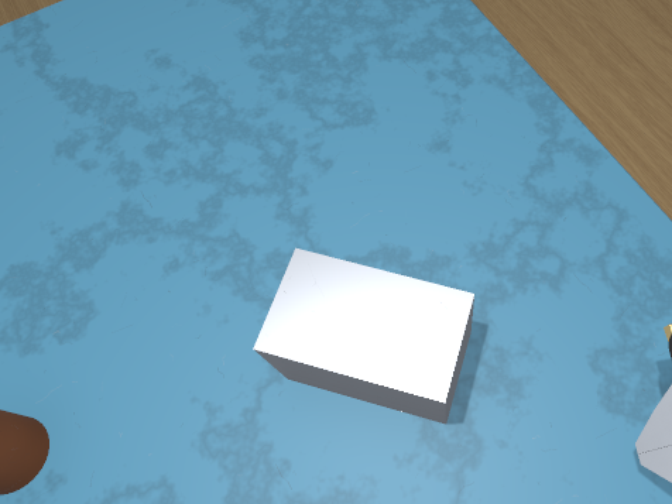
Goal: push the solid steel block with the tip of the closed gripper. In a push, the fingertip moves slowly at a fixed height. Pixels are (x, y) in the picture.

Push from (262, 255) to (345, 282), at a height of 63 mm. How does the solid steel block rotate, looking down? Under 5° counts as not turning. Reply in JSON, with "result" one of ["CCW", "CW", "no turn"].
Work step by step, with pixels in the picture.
In the picture, it goes mostly right.
The center of mass is at (374, 339). Projected to the push's height, it's at (368, 327).
The push's line passes above the center of mass.
Pushing right, above the center of mass, turns it clockwise.
Answer: {"result": "CW"}
